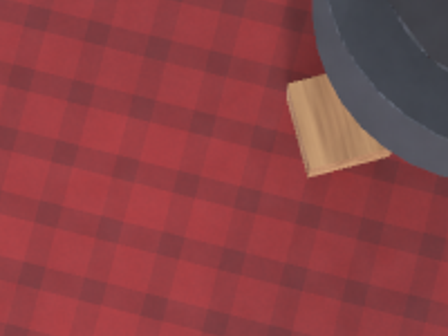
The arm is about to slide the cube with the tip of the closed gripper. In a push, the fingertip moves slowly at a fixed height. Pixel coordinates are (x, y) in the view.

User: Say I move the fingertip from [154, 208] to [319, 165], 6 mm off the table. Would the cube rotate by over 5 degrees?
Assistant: Yes.
